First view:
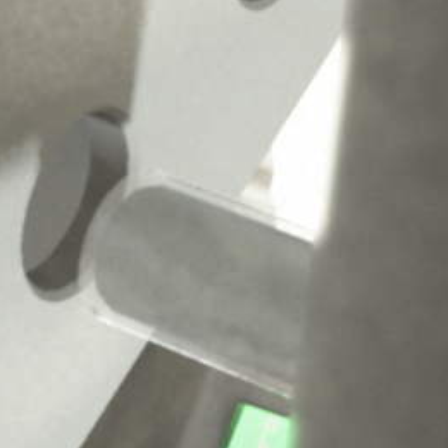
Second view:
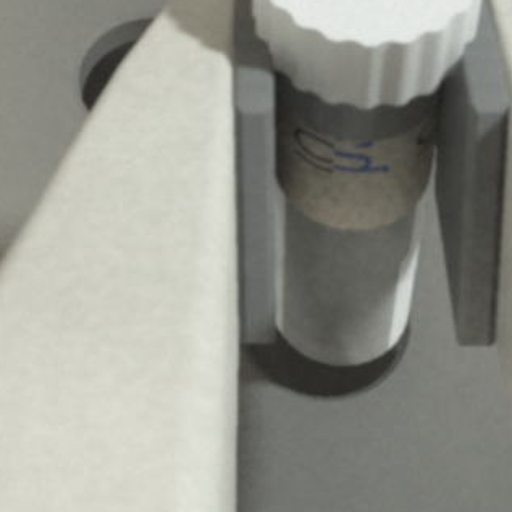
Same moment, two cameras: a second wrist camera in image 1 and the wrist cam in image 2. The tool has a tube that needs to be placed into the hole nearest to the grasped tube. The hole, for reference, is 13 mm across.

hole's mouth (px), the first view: (83, 204)
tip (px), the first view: (119, 241)
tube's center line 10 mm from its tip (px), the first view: (245, 290)
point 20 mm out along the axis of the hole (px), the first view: (338, 300)
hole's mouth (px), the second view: (322, 318)
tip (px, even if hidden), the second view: (339, 307)
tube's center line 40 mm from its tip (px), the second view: (363, 23)
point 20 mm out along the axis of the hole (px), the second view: (327, 199)
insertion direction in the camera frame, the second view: [0.08, 0.59, 0.80]
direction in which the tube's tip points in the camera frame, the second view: [0.07, 0.59, 0.80]
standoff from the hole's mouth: 4 mm
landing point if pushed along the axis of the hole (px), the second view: (338, 326)
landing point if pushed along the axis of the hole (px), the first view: (76, 224)
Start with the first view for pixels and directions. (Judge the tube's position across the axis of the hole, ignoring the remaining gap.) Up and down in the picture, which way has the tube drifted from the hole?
Down
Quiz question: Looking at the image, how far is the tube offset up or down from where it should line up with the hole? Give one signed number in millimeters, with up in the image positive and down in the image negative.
-1 mm
